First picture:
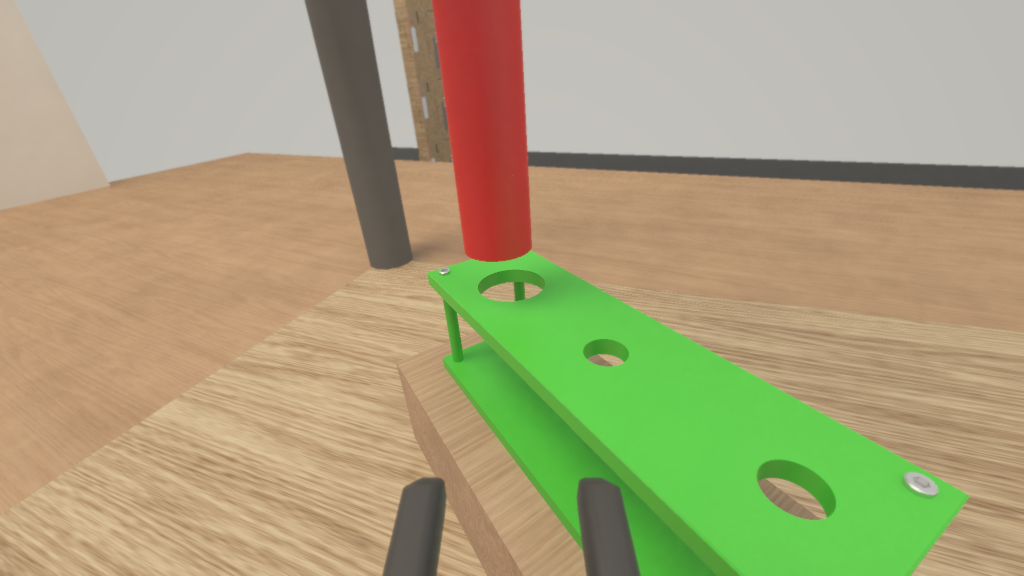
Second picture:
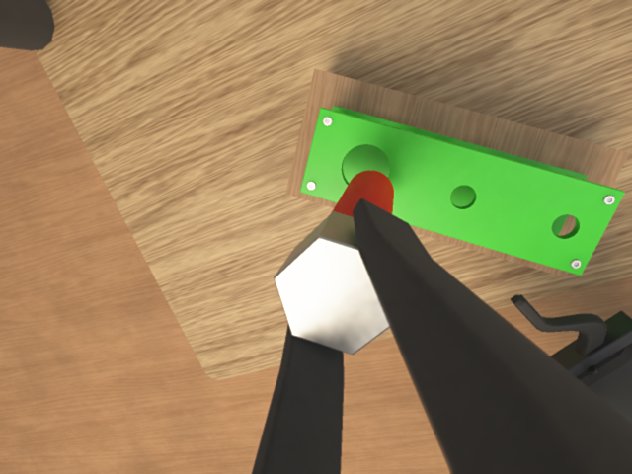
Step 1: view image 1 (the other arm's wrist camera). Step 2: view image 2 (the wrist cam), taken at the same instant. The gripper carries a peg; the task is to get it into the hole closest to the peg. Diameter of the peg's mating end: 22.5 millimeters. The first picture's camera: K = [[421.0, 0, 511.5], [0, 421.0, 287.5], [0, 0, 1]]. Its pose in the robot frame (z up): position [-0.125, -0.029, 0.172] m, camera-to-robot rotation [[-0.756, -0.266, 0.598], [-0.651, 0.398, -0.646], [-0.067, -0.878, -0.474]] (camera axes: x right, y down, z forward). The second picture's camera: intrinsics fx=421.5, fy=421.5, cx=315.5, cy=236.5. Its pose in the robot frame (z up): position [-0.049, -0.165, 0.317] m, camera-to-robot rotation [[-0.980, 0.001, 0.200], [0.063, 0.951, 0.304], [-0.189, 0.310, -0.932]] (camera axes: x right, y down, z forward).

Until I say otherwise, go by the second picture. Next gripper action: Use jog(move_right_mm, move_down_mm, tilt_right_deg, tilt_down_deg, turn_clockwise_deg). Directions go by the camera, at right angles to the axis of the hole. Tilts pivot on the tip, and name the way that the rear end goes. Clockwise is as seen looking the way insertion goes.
jog(-4.0, -8.5, 0, 0, 0)
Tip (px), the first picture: x=498, y=247
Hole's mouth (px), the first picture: x=511, y=284
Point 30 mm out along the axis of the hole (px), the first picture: x=505, y=206
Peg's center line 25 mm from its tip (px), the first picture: x=491, y=171
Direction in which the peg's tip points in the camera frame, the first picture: [0.07, 0.88, 0.47]
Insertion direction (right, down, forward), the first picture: [0.07, 0.88, 0.47]
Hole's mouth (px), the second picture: x=365, y=169
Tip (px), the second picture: x=370, y=193
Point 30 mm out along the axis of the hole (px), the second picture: x=360, y=179
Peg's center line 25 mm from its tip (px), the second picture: x=366, y=206
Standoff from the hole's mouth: 18.8 mm
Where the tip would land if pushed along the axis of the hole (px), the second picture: x=372, y=185
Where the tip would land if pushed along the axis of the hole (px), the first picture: x=502, y=296

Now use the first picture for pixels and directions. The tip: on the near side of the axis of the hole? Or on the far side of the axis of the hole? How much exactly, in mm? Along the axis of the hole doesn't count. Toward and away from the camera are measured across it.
Near side, 8.7 mm

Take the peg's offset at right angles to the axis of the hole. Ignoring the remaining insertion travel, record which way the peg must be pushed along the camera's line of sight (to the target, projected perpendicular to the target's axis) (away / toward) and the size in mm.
Away, 8.7 mm
